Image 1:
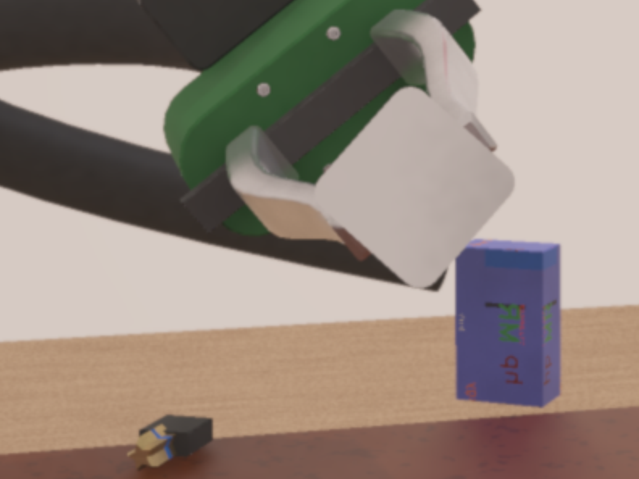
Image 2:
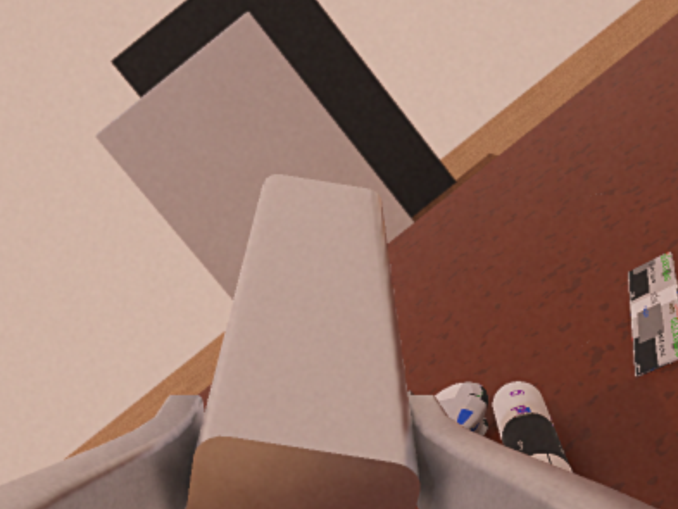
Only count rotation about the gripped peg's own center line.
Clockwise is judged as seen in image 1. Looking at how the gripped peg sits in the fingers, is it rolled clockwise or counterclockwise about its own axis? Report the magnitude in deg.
9° counterclockwise
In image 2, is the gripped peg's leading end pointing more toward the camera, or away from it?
away
